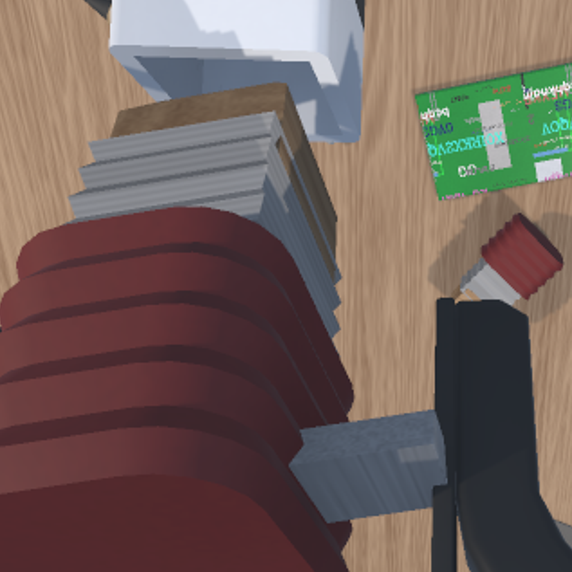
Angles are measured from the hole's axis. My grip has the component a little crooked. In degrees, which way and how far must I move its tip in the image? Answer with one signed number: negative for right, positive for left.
3.7°
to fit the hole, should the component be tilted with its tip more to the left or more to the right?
left
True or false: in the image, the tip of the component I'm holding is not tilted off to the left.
True
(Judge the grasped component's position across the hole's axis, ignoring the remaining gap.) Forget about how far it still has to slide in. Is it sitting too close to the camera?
Yes
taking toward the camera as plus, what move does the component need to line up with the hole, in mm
-1.9 mm
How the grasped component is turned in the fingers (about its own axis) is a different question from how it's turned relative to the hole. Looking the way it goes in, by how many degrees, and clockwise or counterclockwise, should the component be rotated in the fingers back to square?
It should be rotated 6.2° clockwise back to square.
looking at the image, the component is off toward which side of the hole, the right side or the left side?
the left side
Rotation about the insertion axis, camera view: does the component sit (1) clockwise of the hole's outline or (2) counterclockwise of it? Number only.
2
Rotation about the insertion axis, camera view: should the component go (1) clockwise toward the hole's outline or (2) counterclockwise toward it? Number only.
1
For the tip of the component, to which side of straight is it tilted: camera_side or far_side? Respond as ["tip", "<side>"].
["tip", "far_side"]
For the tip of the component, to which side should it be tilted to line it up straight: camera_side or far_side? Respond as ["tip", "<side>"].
["tip", "camera_side"]
